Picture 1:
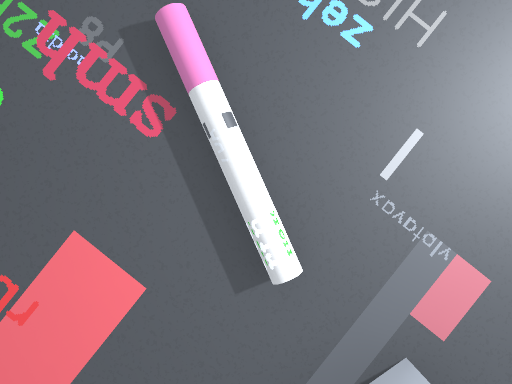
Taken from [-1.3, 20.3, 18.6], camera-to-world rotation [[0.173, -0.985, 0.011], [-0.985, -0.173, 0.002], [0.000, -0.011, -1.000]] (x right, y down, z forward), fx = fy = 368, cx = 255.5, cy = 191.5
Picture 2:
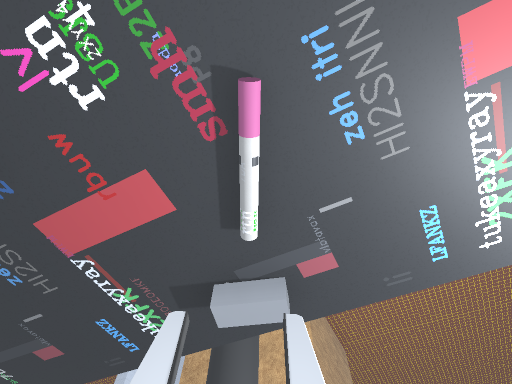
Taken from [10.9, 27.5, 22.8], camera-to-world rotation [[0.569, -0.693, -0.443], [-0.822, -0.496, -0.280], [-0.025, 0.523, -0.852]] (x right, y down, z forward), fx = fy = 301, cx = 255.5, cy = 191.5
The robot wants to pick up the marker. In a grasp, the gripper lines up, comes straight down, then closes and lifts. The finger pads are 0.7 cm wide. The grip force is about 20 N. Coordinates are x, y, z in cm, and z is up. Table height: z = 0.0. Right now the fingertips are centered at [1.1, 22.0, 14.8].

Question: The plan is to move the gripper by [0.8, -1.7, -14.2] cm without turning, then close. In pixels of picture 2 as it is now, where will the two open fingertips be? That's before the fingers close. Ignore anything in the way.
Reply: [248, 169] and [296, 169]

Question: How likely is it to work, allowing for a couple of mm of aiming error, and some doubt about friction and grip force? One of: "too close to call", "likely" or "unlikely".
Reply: unlikely

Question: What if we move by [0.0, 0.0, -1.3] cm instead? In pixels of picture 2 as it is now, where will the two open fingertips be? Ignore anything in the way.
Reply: [194, 291] and [281, 294]

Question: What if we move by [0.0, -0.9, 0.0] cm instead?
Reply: [206, 323] and [299, 326]
